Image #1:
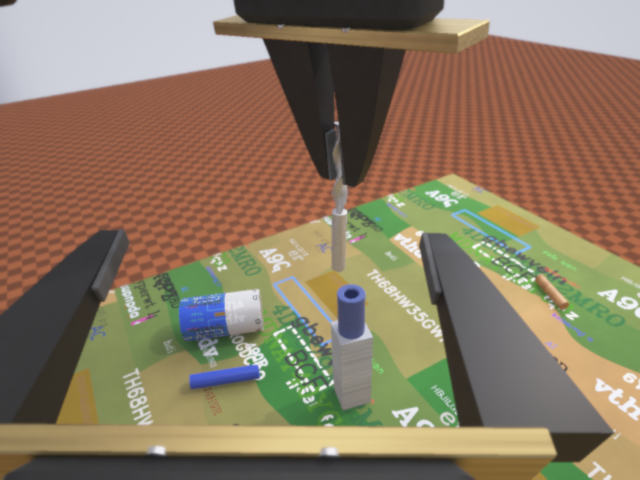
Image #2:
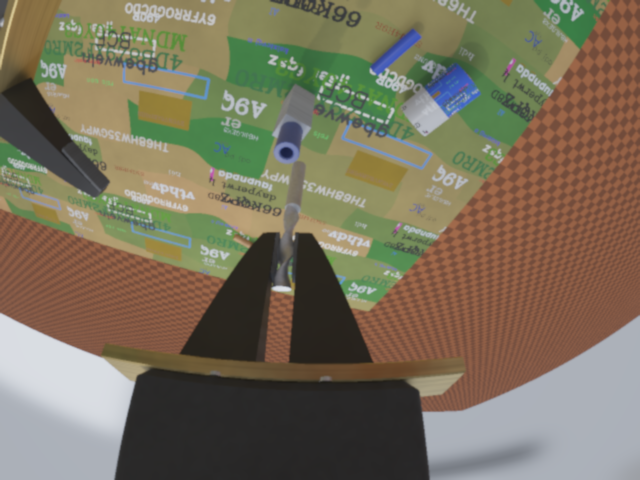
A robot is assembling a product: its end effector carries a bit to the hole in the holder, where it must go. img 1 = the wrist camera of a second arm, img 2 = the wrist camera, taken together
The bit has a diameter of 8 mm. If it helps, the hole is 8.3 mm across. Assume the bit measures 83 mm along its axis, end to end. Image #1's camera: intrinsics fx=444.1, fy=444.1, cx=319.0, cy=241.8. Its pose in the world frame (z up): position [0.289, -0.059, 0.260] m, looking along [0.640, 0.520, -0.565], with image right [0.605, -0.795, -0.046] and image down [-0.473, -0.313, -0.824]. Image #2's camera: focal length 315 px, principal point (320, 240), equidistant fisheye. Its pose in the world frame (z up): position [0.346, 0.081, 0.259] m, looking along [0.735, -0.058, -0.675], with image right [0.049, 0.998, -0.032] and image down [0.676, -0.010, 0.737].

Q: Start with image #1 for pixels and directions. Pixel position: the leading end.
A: (338, 268)
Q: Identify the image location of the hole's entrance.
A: (351, 293)
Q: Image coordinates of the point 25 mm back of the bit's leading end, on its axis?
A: (339, 231)
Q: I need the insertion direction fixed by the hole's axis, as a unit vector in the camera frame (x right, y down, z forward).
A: [0.05, 0.82, 0.57]
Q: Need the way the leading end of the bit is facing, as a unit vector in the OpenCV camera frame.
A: [0.01, 0.84, 0.55]
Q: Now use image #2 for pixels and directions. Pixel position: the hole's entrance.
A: (286, 153)
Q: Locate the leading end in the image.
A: (299, 165)
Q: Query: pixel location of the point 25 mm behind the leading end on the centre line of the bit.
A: (295, 193)
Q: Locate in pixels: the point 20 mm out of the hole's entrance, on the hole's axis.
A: (282, 171)
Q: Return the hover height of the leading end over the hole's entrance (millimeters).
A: 13.2
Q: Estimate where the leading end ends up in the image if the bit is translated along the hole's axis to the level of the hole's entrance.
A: (301, 153)
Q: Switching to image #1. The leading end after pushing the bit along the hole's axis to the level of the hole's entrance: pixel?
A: (338, 286)
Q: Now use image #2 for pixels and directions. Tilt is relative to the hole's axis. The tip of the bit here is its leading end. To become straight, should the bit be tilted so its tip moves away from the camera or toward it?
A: It should be tilted so its tip moves away from the camera.
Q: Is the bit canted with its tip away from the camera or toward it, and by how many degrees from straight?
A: Tip toward the camera, 3°
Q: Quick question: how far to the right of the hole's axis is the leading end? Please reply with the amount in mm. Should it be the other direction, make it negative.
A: 9.1
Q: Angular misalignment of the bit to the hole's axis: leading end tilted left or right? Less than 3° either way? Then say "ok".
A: ok
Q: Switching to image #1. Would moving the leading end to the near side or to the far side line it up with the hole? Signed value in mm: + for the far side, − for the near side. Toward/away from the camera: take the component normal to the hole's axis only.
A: -6.0
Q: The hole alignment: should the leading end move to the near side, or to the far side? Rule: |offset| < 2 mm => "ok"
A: Near side
